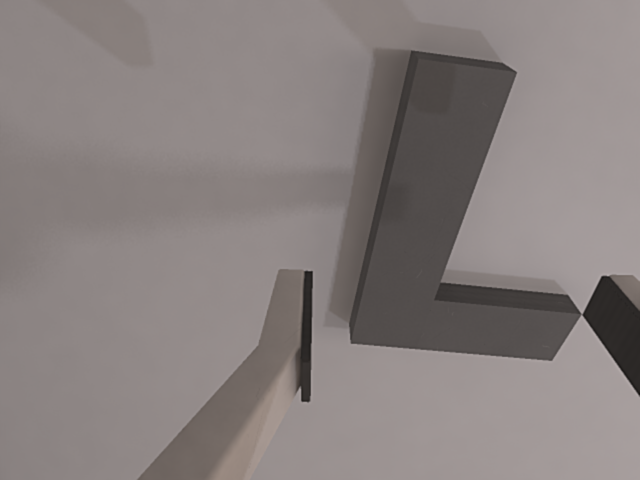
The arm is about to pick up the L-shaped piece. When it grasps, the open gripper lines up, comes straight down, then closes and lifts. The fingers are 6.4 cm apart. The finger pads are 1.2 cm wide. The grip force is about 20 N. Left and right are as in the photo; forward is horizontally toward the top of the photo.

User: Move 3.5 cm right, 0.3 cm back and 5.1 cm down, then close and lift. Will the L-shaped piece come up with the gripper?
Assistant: No

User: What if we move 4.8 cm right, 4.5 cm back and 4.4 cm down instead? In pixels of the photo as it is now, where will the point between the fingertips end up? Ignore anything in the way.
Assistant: (529, 306)

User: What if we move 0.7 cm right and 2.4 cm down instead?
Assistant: (456, 234)

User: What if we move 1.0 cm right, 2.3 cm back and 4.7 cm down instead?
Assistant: (435, 252)

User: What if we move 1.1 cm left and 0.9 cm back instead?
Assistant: (398, 322)

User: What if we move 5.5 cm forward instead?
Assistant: (511, 32)

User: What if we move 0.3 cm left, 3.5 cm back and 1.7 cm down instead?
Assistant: (408, 343)
